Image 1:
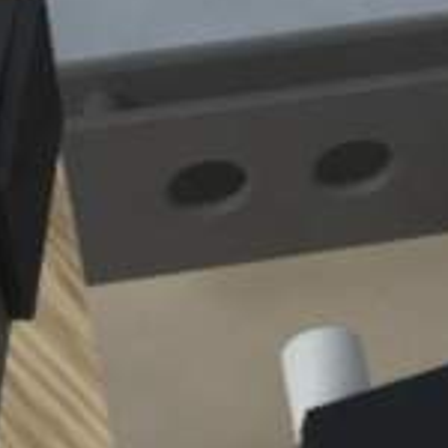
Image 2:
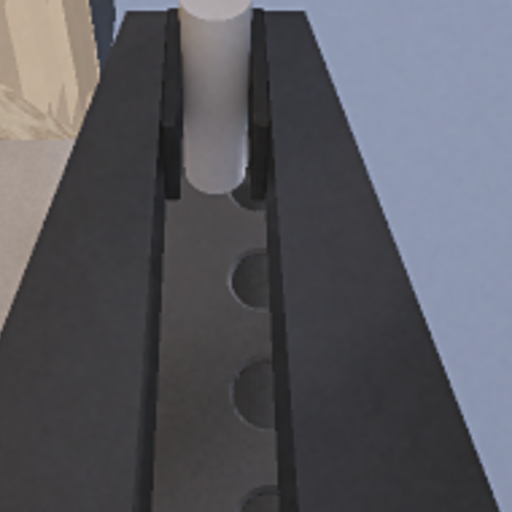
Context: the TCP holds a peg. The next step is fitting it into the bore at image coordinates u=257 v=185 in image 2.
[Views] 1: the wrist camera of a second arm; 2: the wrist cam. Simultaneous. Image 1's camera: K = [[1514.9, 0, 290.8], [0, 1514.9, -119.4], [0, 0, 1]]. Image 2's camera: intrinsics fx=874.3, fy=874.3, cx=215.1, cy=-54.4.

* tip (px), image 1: [322, 350]
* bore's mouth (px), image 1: [209, 189]
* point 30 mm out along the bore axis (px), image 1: [244, 421]
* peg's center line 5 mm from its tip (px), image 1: [330, 390]
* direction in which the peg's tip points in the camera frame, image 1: [-0.16, -0.65, 0.74]
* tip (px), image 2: [215, 168]
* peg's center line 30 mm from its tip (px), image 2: [215, 31]
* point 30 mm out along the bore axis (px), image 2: [259, 70]
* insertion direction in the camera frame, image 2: [0.02, 0.77, 0.64]
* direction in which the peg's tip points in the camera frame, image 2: [0.00, 0.77, 0.64]
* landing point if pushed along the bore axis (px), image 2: [217, 237]
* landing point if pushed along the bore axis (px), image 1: [294, 212]
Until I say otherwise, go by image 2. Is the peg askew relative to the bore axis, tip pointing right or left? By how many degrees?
left, 1°
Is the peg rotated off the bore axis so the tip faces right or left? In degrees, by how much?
left, 1°
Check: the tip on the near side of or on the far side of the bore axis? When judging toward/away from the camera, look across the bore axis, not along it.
near side
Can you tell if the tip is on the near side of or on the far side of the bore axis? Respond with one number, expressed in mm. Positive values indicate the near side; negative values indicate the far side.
10.4
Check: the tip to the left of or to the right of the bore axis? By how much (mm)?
left, 6.9 mm
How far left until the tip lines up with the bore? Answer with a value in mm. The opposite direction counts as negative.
-6.9
